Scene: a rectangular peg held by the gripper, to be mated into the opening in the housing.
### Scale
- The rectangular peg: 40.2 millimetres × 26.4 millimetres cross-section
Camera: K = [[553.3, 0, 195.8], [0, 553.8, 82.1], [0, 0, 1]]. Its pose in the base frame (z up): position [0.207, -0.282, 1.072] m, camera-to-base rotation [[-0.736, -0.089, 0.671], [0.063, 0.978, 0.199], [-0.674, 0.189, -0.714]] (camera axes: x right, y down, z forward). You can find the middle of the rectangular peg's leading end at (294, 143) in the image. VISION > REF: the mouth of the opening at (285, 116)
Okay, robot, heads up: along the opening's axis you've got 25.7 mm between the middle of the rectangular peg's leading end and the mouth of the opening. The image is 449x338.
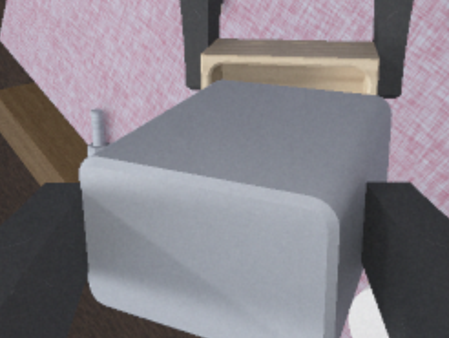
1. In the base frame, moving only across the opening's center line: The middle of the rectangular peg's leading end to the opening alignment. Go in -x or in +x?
+x
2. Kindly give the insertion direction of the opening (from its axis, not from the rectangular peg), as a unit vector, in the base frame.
[0.48, -0.05, -0.88]
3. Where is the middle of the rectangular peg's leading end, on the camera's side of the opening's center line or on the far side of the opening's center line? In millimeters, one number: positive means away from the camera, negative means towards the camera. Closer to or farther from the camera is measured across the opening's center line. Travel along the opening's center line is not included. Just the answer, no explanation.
-3.1
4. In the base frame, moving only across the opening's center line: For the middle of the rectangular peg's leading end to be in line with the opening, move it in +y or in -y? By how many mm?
2.2 mm +y
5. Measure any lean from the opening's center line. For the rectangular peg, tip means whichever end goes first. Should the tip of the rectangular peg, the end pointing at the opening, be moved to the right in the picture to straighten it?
No
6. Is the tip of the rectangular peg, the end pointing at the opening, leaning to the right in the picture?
Yes
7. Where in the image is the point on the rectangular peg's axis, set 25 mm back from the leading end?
(254, 190)
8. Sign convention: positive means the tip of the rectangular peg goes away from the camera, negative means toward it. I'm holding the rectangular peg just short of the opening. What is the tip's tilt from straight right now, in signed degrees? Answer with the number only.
-3
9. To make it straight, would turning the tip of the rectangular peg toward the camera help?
No
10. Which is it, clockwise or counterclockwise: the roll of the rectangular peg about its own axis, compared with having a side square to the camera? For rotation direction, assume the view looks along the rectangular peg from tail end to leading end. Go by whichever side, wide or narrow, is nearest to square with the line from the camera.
counterclockwise
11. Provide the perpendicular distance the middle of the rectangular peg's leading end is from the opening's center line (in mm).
4.6
